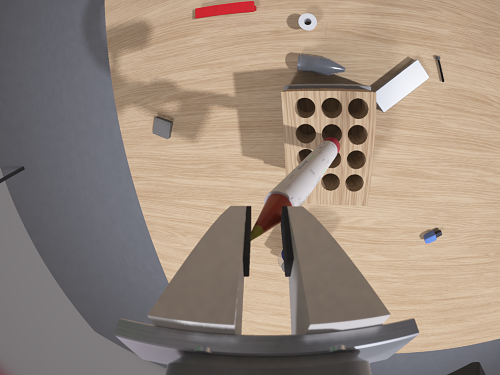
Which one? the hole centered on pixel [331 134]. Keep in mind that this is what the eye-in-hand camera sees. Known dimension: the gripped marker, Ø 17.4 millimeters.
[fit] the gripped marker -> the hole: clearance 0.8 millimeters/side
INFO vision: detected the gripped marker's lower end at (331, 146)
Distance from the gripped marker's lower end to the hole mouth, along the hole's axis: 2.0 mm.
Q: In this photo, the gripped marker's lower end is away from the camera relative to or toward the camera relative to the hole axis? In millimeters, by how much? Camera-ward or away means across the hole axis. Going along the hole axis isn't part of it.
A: away, 11 mm
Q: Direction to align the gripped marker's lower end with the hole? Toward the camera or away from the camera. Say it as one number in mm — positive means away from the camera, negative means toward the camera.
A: -11
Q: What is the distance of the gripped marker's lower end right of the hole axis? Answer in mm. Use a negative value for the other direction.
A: -2
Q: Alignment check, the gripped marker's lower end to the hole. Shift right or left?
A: right
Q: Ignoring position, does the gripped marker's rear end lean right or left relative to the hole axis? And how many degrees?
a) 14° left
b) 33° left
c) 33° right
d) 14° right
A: a
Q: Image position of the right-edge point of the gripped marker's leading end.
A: (339, 145)
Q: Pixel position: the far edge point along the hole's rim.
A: (333, 144)
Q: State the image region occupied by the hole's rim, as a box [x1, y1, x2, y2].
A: [321, 124, 341, 144]
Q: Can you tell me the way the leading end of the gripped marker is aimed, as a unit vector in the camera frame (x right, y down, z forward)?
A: [0.51, -0.40, 0.76]
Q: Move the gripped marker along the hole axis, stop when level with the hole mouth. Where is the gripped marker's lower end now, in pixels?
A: (331, 145)
